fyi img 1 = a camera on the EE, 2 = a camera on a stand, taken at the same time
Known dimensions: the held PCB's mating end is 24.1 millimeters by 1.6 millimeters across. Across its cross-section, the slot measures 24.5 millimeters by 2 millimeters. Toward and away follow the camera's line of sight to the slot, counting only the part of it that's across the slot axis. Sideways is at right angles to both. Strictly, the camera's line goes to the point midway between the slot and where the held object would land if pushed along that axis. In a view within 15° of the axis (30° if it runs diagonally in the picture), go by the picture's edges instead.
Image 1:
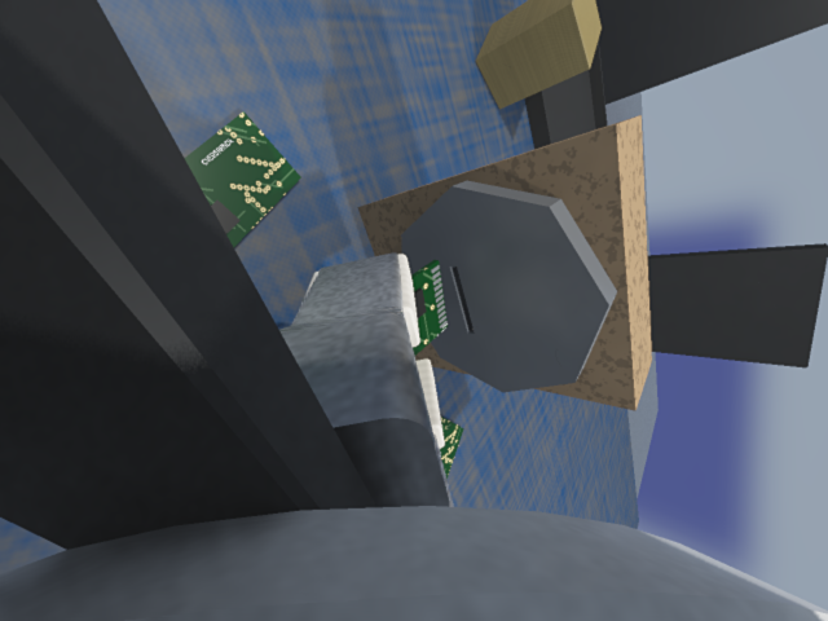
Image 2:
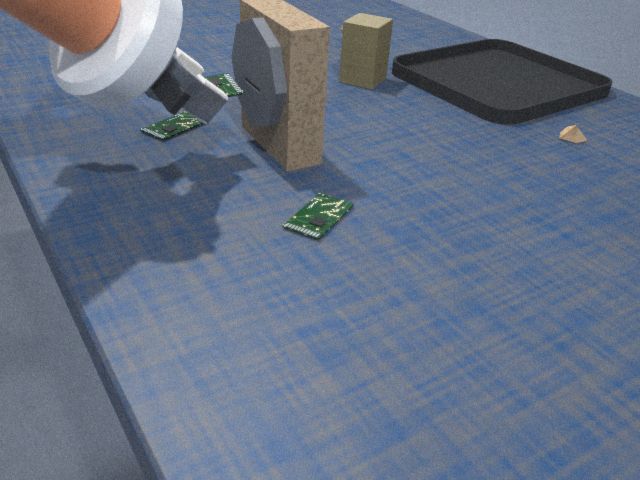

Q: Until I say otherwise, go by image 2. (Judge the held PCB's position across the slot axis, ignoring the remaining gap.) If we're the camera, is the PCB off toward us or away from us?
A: away from us
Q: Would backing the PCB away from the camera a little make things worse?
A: Yes
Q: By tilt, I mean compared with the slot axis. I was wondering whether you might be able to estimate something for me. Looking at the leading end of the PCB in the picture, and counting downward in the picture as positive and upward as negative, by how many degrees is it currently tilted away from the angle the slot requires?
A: -3°
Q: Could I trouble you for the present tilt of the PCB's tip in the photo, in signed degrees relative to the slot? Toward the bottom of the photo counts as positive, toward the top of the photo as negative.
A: -3°
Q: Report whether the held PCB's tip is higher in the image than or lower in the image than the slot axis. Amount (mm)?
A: Higher, 2.5 mm
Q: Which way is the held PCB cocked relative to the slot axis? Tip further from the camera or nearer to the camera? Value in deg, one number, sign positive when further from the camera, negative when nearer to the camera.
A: 2
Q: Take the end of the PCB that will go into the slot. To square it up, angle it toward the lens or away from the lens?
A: Toward the lens
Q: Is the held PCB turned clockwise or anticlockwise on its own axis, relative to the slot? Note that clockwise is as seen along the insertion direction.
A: Clockwise
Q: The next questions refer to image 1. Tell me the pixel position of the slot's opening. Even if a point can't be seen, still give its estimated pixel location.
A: [462, 301]
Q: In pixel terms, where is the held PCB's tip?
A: [441, 294]
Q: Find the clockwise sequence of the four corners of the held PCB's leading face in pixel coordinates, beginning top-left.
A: [434, 259], [439, 260], [448, 326], [444, 324]
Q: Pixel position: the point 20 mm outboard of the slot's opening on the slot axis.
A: [426, 330]
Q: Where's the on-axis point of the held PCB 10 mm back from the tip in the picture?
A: [421, 310]
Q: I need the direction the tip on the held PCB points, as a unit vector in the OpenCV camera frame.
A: [0.64, -0.50, 0.58]
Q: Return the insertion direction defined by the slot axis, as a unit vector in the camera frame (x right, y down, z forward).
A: [0.64, -0.45, 0.62]
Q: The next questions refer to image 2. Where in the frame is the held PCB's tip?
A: [235, 83]
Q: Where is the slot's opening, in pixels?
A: [252, 84]
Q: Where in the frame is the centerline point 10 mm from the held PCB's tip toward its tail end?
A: [222, 85]
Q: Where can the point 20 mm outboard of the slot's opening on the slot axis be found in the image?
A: [224, 88]
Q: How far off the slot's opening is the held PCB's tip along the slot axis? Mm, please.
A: 8.9 mm
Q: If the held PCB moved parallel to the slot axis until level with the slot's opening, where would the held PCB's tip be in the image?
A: [248, 81]
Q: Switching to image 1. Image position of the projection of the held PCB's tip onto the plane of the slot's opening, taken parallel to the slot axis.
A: [457, 283]
